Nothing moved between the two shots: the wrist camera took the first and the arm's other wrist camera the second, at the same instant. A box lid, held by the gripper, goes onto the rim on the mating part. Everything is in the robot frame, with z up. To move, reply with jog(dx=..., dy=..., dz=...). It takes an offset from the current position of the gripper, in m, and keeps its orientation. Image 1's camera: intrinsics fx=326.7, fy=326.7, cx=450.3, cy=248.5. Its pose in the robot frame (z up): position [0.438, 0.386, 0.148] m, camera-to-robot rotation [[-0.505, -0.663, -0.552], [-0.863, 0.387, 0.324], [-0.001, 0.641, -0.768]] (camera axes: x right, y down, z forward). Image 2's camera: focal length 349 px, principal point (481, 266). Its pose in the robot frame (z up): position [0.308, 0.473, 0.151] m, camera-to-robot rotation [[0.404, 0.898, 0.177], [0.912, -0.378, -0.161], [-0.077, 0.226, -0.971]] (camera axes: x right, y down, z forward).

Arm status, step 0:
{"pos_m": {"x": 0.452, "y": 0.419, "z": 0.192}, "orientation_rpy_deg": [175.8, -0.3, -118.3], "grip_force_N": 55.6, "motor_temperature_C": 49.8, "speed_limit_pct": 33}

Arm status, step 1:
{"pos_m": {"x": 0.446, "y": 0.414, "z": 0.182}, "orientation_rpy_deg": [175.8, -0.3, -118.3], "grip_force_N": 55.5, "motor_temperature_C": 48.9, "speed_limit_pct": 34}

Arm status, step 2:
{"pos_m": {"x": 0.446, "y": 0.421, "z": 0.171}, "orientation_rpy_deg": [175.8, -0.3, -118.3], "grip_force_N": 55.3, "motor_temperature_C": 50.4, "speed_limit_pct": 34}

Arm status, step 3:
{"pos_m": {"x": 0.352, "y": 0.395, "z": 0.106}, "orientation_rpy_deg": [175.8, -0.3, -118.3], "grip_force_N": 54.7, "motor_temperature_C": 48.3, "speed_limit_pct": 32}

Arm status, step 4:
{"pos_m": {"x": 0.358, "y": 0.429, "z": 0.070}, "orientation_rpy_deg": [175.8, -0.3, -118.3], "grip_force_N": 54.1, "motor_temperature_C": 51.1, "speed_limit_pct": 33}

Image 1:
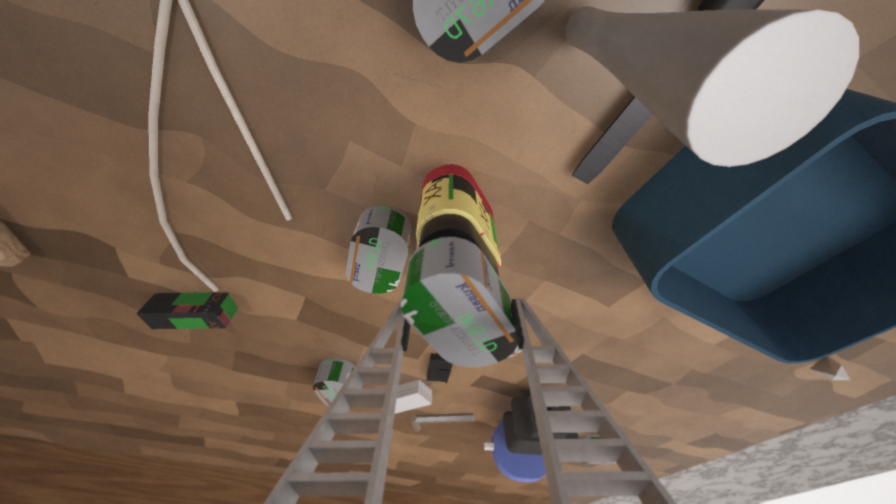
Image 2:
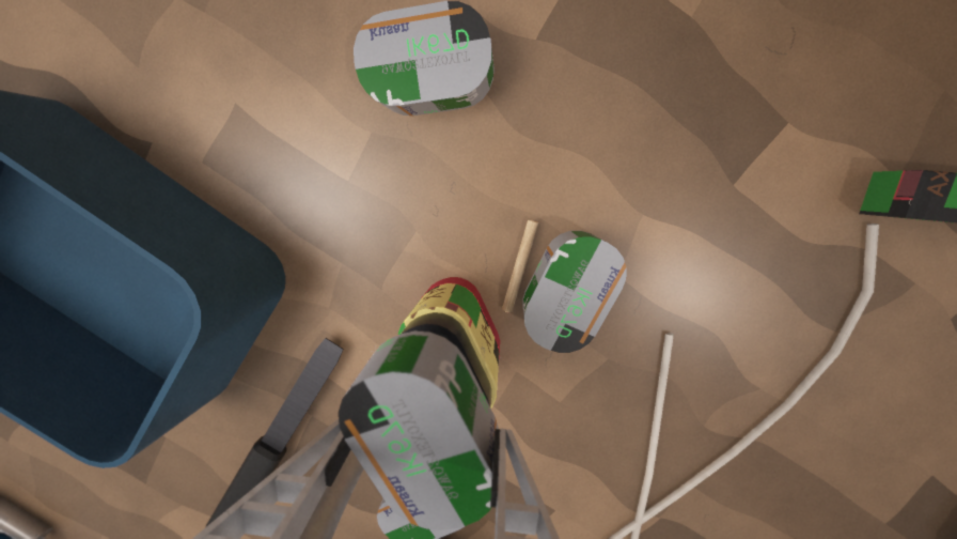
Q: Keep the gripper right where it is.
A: jog(dx=0.000, dy=0.000, dz=0.000)
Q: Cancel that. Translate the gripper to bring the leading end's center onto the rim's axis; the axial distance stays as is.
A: jog(dx=0.000, dy=0.000, dz=0.000)
